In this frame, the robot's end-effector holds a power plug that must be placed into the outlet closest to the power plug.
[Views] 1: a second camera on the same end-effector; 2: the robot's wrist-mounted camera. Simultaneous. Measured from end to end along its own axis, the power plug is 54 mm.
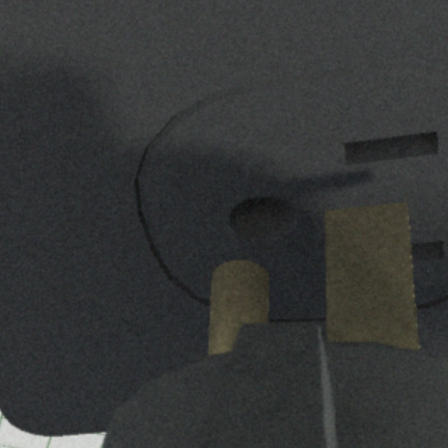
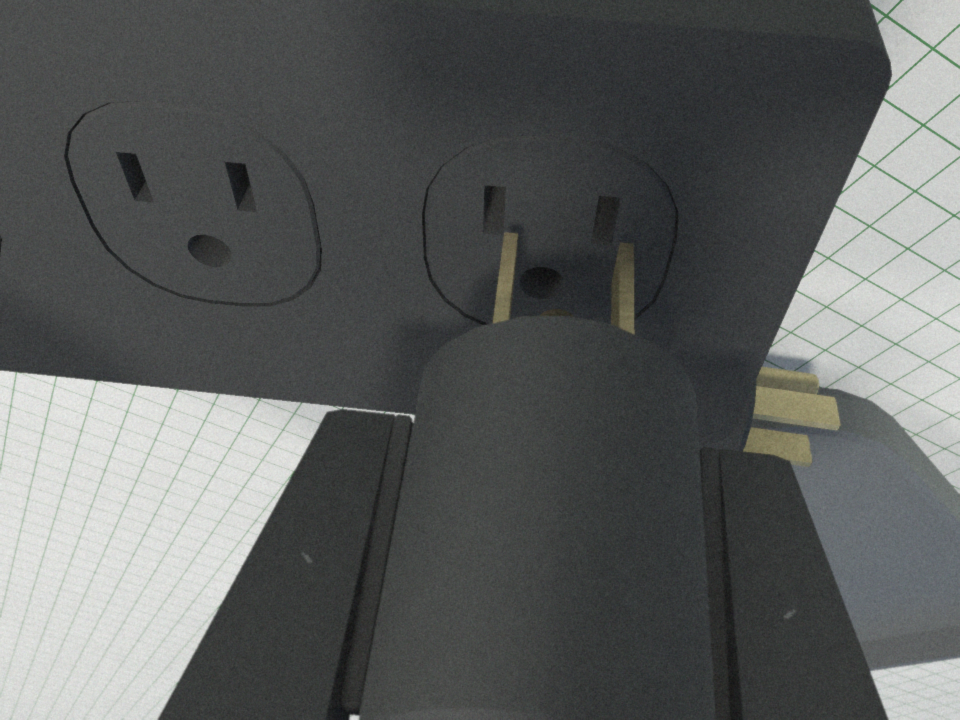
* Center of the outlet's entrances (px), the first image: [333, 211]
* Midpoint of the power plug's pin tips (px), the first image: [310, 267]
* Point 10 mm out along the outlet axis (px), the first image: [338, 307]
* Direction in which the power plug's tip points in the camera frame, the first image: [0.03, -0.84, 0.55]
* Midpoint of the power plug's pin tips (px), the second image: [561, 286]
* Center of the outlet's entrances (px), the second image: [545, 248]
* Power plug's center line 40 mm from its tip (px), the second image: [540, 616]
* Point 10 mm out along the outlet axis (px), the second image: [540, 311]
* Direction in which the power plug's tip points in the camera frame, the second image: [0.11, -0.79, 0.61]
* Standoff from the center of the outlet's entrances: 3.7 mm
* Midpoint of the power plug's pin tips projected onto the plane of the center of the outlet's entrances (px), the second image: [563, 264]
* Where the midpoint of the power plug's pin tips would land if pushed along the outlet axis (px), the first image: [309, 233]
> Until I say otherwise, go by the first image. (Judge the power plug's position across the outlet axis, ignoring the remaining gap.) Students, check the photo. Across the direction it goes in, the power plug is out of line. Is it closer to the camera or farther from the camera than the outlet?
Farther
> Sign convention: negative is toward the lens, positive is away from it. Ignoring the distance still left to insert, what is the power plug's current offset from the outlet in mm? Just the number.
2.5
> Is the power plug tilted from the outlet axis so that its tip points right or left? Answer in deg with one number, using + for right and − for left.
1
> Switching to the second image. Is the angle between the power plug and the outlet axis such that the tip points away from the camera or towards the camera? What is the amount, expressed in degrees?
Towards, 1°
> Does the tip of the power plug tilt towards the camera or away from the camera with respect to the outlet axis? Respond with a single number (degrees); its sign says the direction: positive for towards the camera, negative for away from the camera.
1
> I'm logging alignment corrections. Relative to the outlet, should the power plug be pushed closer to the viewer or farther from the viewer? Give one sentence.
It should be pushed closer to the viewer.
